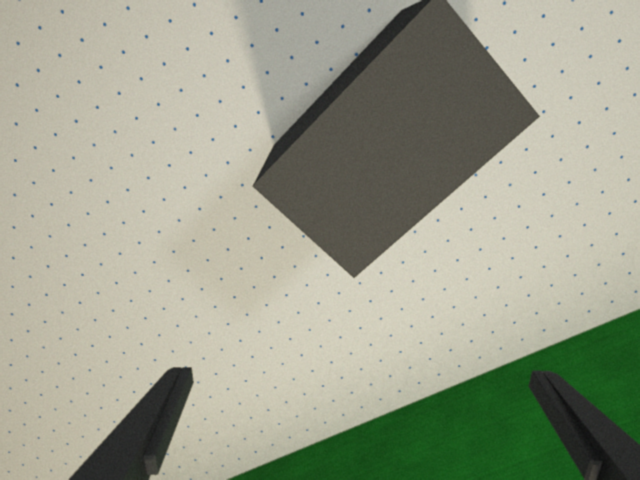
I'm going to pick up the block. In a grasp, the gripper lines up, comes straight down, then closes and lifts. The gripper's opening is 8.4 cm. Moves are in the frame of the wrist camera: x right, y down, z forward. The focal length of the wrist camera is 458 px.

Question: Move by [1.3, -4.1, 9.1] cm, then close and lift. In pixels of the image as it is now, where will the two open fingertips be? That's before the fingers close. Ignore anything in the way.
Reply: [279, 223] and [466, 225]

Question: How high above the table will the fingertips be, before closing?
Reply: 8.7 cm

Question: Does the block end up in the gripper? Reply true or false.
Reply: false
